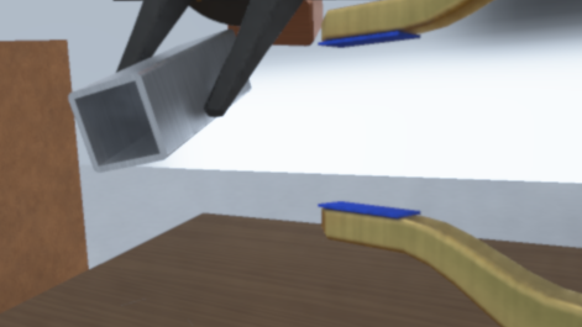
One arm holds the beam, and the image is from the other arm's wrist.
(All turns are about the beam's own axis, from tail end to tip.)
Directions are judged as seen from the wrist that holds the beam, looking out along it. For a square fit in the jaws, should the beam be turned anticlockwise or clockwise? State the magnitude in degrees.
19° anticlockwise
